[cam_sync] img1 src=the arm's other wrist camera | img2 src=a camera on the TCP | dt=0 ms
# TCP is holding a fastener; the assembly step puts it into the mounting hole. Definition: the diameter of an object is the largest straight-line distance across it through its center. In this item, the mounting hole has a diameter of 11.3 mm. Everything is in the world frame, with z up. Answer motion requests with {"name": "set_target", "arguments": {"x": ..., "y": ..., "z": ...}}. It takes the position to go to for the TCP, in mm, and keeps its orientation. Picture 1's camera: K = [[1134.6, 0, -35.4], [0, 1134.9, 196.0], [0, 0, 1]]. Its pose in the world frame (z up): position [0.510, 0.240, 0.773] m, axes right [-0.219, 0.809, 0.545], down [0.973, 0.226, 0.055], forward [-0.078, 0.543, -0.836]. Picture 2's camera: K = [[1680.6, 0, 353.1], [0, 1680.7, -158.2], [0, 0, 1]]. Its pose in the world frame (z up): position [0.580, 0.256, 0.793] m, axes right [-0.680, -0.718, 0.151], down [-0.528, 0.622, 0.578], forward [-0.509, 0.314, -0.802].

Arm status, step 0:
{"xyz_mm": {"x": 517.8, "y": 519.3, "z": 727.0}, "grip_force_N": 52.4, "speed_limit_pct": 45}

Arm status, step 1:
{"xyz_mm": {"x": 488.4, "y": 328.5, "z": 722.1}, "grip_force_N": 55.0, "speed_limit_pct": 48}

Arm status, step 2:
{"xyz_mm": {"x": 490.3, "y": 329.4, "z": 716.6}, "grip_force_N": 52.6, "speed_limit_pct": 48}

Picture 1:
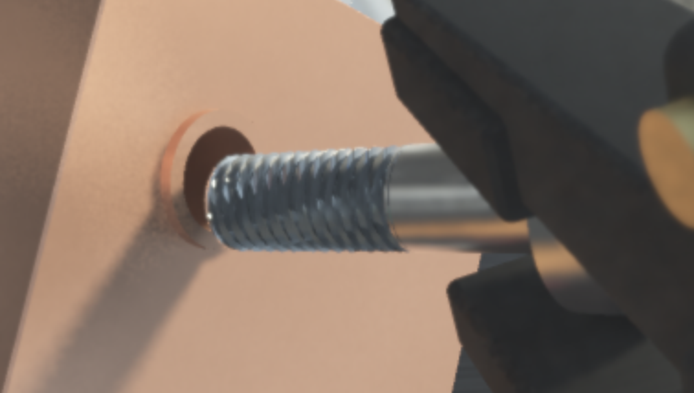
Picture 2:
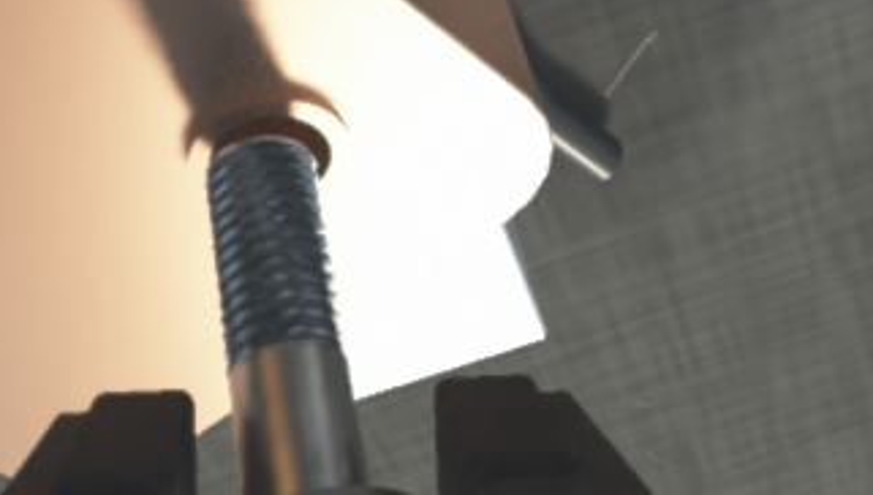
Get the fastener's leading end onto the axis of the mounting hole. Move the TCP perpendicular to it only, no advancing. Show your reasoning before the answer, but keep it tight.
Now at {"x": 490.3, "y": 329.4, "z": 716.6}
Move by {"x": -2.6, "y": 0.7, "z": 0.0}
x: 490.3 - 2.6 = 487.7
y: 329.4 + 0.7 = 330.1
z: 716.6 + 0.0 = 716.6
So: {"name": "set_target", "arguments": {"x": 487.7, "y": 330.1, "z": 716.6}}

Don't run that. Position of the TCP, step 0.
{"x": 517.8, "y": 519.3, "z": 727.0}

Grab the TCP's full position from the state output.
{"x": 490.3, "y": 329.4, "z": 716.6}

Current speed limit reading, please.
48%
